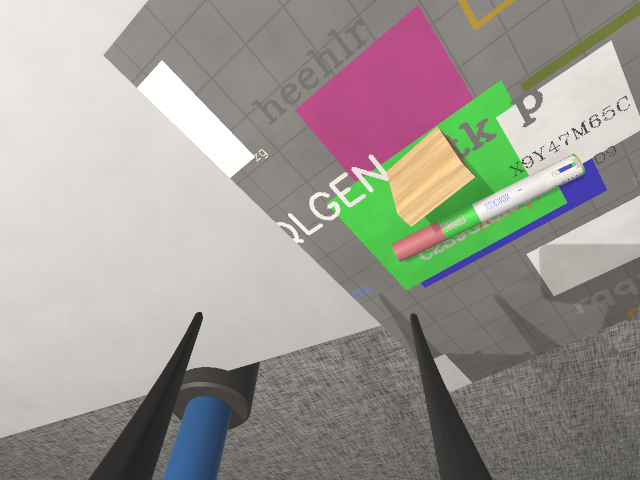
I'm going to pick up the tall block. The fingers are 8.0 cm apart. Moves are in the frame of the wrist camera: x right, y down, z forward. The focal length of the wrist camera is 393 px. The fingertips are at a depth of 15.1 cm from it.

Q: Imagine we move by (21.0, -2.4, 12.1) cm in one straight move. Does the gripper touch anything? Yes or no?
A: No
